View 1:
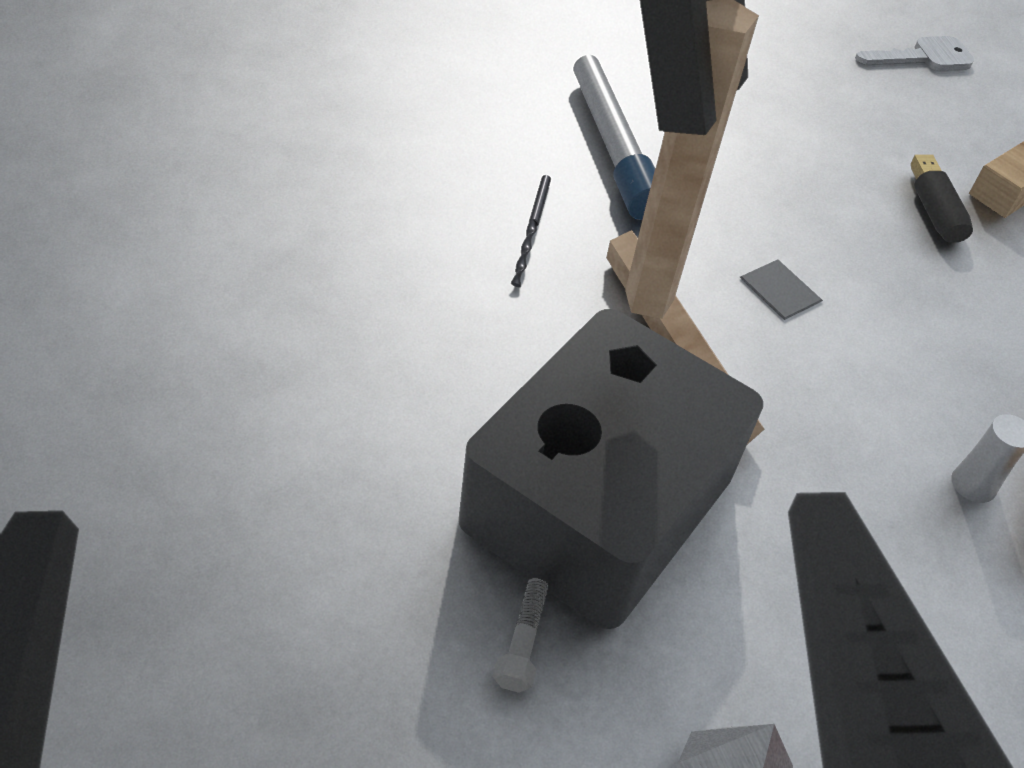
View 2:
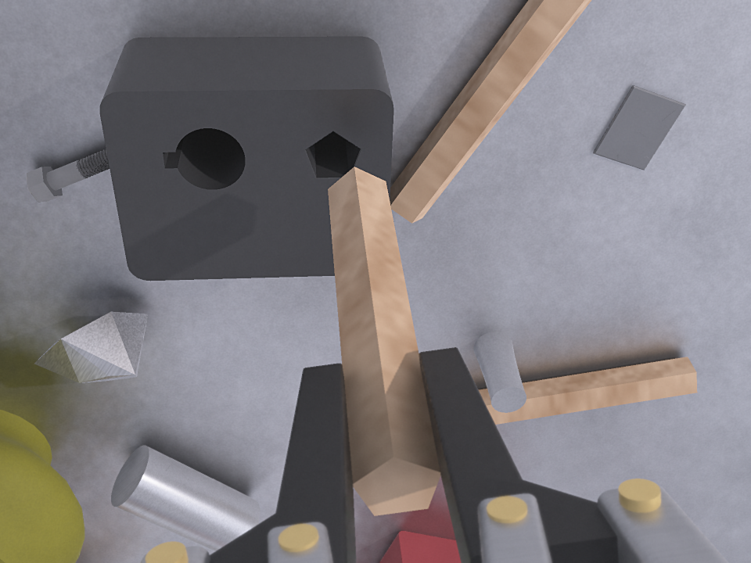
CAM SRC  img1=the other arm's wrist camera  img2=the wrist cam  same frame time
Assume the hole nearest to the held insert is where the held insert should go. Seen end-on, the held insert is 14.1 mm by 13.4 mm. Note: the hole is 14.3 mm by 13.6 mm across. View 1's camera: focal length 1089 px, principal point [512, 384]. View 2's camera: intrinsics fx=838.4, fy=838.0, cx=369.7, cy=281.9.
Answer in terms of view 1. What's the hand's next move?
Twist the held insert 8° clockwise, as seen from its tail end. Move the held insert 5.3 mm nearer to the camera. Then push it straight in.
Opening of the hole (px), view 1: [631, 363]
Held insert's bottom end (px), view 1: [648, 300]
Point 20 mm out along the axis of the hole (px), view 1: [643, 316]
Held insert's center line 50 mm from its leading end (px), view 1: [687, 159]
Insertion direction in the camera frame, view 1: [-0.09, 0.64, 0.77]
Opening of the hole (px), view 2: [333, 157]
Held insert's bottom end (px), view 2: [357, 193]
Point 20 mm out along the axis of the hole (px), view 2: [336, 197]
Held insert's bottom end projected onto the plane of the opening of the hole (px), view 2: [352, 151]
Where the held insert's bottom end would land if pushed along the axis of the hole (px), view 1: [635, 350]
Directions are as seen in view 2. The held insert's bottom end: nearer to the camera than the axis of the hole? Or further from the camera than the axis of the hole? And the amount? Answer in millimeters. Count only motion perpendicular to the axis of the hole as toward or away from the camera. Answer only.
Nearer, 1.2 mm
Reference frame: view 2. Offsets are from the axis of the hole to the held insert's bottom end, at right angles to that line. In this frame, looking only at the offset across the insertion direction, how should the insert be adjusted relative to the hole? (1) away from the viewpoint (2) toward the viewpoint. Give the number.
1
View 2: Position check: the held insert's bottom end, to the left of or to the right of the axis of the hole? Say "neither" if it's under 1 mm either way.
Right
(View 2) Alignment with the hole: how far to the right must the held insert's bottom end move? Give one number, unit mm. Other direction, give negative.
-5.2
